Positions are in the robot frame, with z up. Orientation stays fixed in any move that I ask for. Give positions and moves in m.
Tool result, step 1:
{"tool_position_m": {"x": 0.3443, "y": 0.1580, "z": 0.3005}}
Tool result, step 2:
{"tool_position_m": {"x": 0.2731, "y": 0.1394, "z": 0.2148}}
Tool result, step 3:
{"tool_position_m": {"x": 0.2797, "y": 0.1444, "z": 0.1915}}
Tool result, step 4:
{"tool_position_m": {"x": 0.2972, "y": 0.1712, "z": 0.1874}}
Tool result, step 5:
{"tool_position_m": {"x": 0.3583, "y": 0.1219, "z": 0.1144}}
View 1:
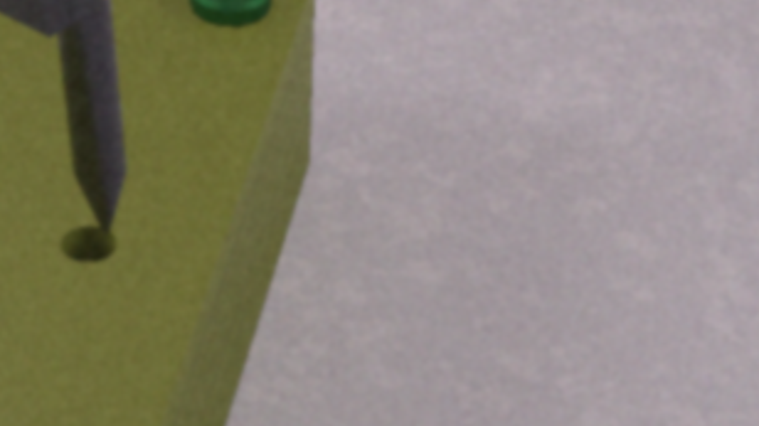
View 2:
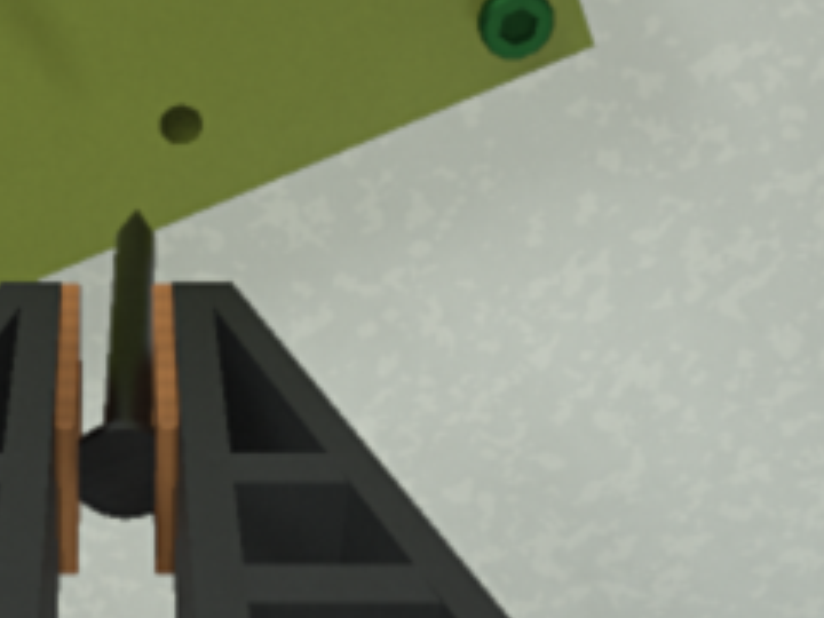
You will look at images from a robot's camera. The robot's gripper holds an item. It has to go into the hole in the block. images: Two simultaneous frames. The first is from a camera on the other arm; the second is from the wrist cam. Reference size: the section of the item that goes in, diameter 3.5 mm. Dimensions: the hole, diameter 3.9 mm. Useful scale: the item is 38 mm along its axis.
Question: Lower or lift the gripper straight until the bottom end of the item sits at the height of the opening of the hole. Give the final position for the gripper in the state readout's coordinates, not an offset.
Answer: {"x": 0.3583, "y": 0.1219, "z": 0.1080}

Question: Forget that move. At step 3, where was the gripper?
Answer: {"x": 0.2797, "y": 0.1444, "z": 0.1915}

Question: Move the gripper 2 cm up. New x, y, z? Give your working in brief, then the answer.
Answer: Now at {"x": 0.3583, "y": 0.1219, "z": 0.1144}
Move by {"x": 0.0000, "y": 0.0000, "z": 0.0200}
x: 0.3583 + 0.0000 = 0.3583
y: 0.1219 + 0.0000 = 0.1219
z: 0.1144 + 0.0200 = 0.1344
=> {"x": 0.3583, "y": 0.1219, "z": 0.1344}
